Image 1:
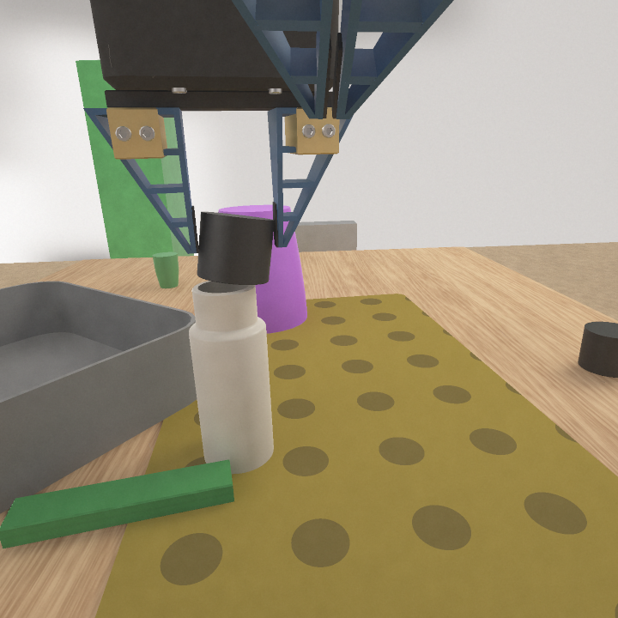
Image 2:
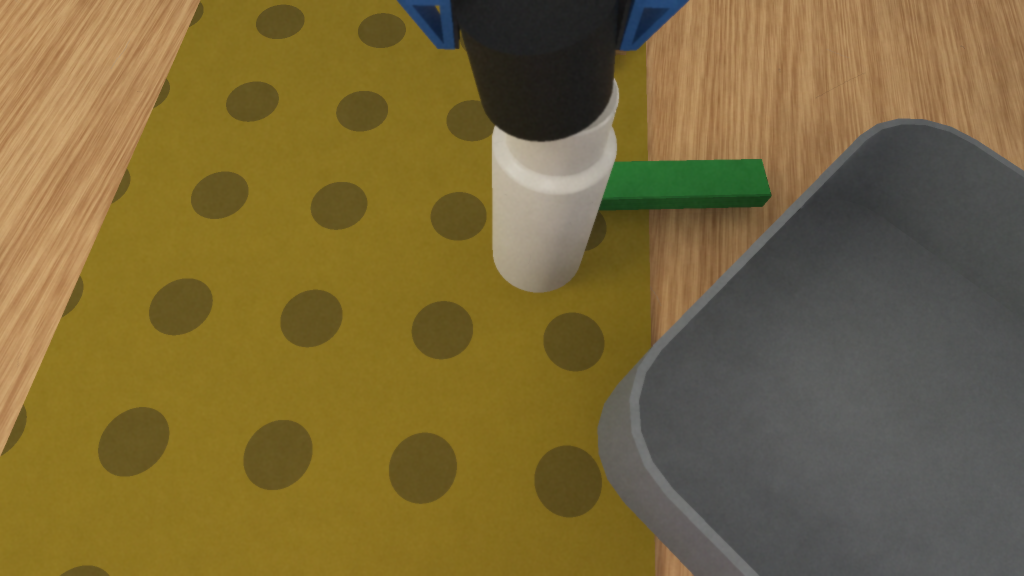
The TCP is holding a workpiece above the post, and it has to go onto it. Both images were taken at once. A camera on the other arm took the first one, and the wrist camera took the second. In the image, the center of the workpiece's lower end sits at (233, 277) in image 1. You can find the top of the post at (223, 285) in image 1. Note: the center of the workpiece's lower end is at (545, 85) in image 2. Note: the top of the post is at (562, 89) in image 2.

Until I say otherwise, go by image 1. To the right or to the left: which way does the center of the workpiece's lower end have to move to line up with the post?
left
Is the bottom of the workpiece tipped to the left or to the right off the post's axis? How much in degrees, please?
9° left
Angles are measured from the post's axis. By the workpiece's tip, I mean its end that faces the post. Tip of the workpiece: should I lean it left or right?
Right.
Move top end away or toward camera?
toward
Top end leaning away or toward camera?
away
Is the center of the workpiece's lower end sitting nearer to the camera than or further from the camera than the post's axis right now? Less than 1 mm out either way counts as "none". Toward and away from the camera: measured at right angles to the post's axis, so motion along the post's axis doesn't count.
further
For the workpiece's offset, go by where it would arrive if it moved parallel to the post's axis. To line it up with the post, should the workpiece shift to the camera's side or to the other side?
the camera's side
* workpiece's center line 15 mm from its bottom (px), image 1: (236, 244)
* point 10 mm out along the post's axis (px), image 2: (567, 57)
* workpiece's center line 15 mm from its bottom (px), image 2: (540, 38)
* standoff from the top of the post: 2.9 mm
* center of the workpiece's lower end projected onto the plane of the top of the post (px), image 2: (544, 94)
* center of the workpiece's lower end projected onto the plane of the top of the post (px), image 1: (233, 284)
